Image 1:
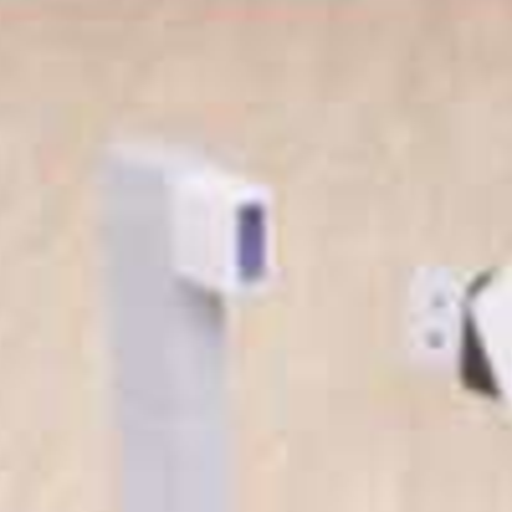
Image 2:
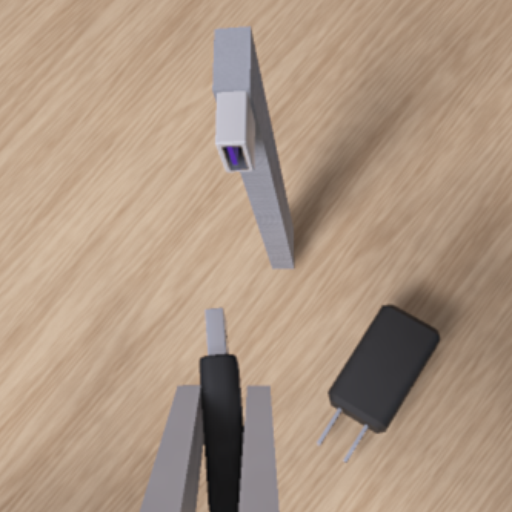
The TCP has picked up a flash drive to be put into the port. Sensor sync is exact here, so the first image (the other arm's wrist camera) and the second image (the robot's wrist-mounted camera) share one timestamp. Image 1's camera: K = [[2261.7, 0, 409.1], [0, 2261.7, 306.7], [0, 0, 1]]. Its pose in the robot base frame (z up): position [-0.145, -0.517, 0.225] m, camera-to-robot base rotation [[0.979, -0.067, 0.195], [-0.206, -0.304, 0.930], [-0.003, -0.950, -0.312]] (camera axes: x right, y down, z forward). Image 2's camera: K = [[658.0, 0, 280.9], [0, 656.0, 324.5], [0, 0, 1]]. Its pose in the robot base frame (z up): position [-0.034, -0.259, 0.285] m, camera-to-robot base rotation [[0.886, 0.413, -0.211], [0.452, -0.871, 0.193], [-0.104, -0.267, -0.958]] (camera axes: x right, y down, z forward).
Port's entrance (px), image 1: (251, 244)
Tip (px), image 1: (419, 309)
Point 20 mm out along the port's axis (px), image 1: (331, 274)
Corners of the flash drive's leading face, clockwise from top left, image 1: (410, 268), (434, 264), (427, 350), (403, 354)
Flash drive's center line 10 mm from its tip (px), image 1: (472, 326)
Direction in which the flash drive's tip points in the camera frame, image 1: [-0.70, -0.22, 0.68]
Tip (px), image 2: (216, 315)
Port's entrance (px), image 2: (235, 158)
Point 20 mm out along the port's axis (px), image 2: (234, 226)
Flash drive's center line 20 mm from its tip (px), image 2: (221, 393)
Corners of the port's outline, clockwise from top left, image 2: (222, 146), (240, 145), (248, 169), (230, 170)
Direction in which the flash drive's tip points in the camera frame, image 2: [-0.10, -0.96, 0.27]
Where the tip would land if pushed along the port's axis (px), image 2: (220, 155)
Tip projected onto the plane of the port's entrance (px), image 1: (230, 237)
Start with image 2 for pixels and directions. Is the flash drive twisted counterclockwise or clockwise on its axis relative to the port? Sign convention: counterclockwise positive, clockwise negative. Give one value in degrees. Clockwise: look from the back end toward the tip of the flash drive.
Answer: -6
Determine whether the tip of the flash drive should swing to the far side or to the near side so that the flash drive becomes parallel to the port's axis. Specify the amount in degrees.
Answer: 1° to the near side
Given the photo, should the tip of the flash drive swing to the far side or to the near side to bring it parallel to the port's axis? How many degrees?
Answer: 1° to the near side
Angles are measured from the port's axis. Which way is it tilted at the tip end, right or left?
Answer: left
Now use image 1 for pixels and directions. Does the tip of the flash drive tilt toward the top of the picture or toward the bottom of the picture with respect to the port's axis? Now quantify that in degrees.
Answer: 2° down
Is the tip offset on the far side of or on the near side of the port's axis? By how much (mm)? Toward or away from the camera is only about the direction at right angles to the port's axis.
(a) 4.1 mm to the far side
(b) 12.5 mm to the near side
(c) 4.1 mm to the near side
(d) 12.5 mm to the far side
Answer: c
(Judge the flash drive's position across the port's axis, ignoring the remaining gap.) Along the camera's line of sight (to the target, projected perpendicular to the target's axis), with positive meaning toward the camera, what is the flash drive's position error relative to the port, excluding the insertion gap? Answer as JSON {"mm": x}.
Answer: {"mm": 4.1}
